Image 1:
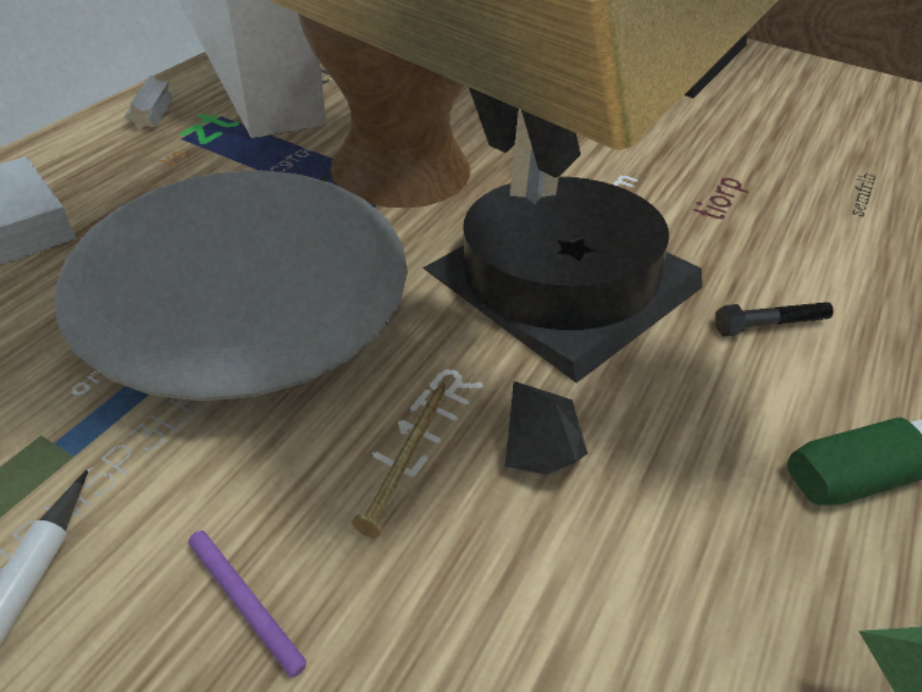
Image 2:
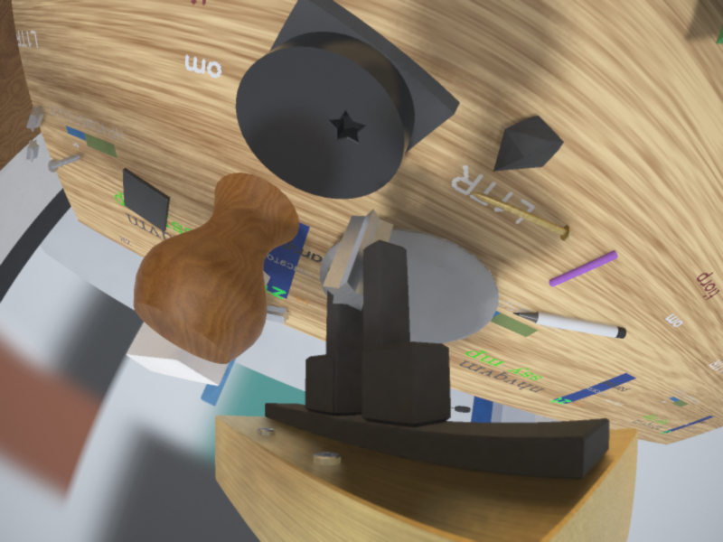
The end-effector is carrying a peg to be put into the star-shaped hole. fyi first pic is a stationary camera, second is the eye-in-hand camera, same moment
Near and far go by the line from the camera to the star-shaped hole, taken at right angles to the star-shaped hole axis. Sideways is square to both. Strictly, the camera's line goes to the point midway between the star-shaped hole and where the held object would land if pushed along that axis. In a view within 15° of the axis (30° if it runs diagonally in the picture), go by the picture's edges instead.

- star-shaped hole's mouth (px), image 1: (574, 248)
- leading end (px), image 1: (531, 191)
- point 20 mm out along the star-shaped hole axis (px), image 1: (579, 193)
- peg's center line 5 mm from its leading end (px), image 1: (533, 175)
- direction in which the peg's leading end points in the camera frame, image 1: [-0.04, 0.71, 0.71]
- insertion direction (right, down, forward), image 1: [0.02, 0.75, 0.66]
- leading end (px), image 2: (372, 224)
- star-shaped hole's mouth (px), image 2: (346, 128)
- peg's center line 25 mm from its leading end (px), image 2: (348, 290)
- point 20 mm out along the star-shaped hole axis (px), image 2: (324, 161)
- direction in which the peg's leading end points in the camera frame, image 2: [0.26, -0.78, 0.57]
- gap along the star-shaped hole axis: 29.8 mm
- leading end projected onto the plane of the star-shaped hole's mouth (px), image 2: (396, 166)
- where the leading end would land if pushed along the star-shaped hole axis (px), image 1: (527, 277)
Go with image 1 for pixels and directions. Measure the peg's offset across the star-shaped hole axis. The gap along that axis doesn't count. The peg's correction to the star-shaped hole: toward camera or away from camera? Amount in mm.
Away from camera, 18.0 mm.
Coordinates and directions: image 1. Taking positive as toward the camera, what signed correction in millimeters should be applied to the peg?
-18.0 mm
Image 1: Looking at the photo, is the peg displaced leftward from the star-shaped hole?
Yes
